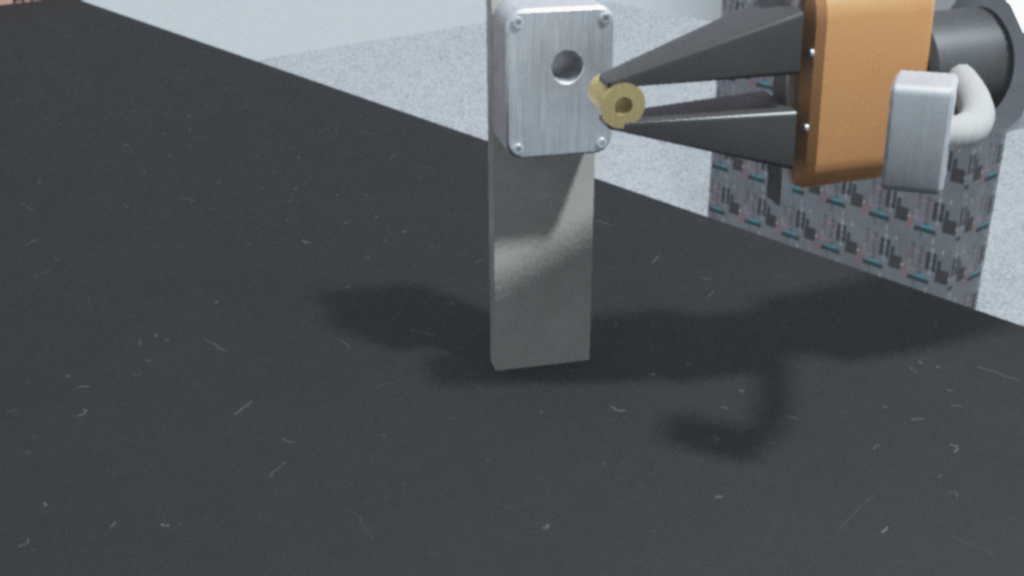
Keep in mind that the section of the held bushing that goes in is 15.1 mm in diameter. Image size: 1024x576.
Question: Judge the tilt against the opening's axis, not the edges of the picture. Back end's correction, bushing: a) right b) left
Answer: b
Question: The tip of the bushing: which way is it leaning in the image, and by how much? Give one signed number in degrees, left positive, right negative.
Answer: 4°
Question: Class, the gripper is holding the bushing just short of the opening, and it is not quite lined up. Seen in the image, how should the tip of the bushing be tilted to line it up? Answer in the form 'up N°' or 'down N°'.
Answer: down 4°
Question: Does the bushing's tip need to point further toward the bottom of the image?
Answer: Yes
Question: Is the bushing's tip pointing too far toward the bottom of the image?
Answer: No
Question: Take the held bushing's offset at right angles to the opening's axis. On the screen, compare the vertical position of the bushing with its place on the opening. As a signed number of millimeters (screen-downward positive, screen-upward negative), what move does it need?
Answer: -3.6 mm
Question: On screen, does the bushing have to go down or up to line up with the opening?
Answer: Up
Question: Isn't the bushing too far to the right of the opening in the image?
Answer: Yes
